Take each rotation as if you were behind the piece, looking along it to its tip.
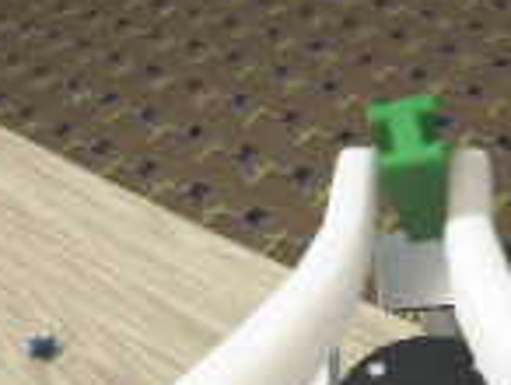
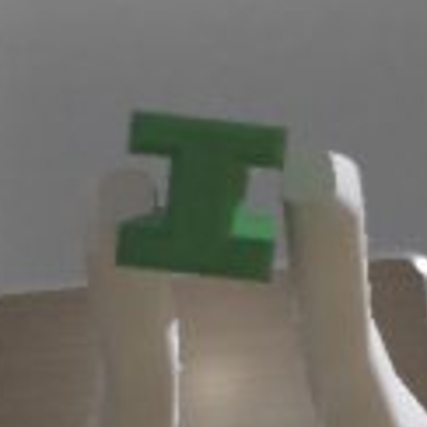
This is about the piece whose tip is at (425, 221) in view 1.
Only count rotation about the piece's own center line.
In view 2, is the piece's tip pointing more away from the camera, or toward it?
Toward
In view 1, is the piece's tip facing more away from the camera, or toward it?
Away
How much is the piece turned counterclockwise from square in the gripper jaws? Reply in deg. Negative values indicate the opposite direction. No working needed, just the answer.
13
